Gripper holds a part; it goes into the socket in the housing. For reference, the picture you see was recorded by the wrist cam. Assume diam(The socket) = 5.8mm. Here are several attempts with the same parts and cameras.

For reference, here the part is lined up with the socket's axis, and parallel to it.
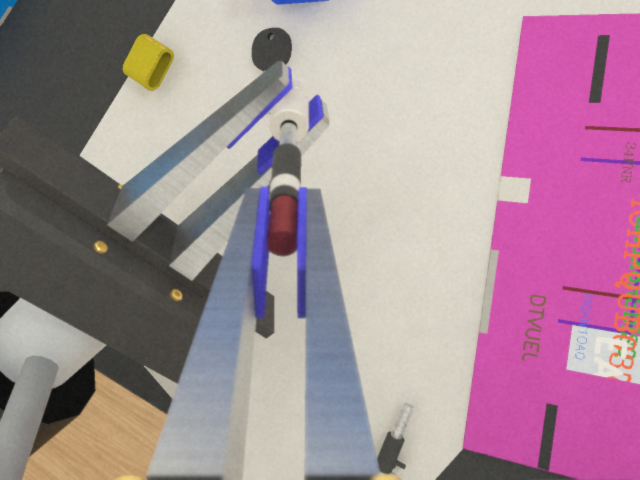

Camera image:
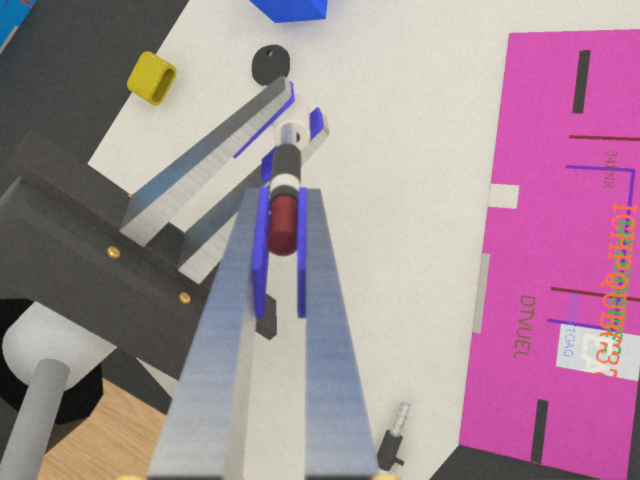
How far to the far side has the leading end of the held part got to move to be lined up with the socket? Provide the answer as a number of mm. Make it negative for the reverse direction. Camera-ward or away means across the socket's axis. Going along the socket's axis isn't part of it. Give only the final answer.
+9
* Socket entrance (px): (291, 137)
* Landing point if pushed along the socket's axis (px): (289, 113)

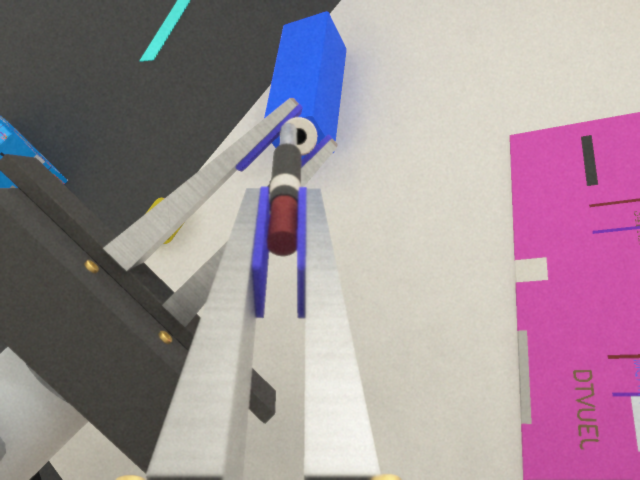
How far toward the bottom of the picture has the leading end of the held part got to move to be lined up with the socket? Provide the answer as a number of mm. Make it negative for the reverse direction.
+2
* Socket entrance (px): (298, 136)
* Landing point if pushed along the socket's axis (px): (289, 130)

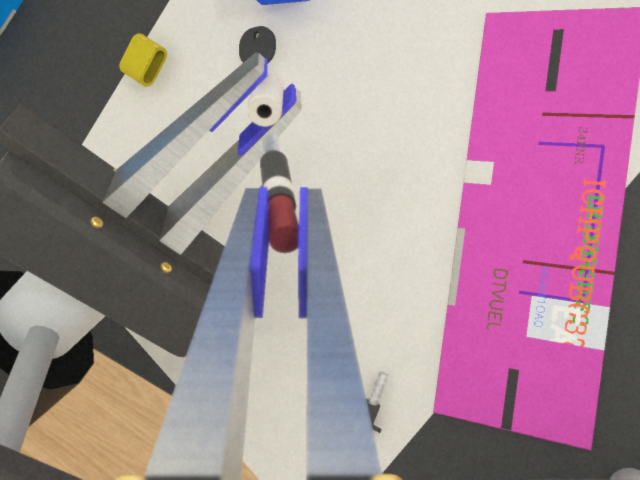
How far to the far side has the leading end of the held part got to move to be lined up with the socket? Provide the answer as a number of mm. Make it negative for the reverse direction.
+3
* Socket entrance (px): (264, 111)
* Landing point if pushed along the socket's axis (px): (274, 105)
